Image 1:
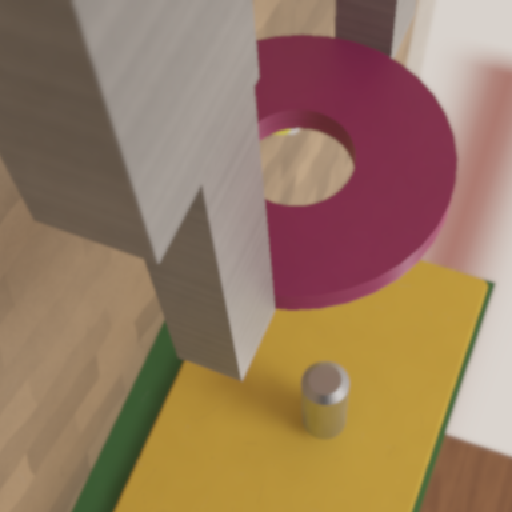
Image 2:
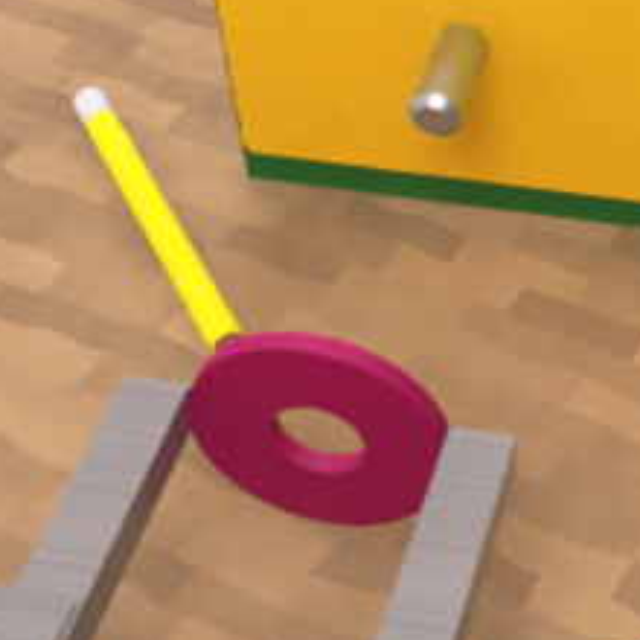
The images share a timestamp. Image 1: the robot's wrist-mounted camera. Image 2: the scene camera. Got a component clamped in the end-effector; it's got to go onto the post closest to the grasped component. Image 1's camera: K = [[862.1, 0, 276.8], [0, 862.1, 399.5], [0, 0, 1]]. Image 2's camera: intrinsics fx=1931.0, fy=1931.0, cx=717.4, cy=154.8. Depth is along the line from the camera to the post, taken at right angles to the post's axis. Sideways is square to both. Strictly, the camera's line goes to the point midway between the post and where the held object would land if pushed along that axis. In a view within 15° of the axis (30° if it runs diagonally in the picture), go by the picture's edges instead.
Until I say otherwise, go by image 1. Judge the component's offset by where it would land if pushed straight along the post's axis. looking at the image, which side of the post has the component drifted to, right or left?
left
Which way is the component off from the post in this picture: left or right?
left
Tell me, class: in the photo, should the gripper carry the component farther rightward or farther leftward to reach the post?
It should carry it farther rightward.
